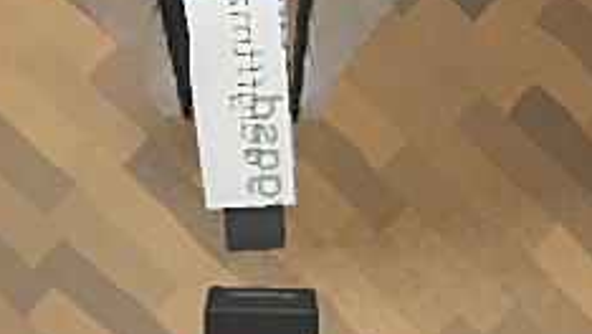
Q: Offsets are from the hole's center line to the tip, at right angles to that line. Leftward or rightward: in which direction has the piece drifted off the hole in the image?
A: Leftward

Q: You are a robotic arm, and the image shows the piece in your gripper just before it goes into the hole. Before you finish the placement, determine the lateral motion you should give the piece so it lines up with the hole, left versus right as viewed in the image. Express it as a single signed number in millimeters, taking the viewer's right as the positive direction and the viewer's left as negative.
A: +1 mm

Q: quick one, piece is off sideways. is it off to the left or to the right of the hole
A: to the left

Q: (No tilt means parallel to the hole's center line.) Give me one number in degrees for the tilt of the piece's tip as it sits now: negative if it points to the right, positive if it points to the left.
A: -7°

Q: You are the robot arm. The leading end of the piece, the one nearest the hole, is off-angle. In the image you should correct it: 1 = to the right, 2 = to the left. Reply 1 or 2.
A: 2

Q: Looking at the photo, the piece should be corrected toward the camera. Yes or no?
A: Yes

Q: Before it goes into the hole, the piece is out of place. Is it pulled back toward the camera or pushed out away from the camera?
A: Pushed out
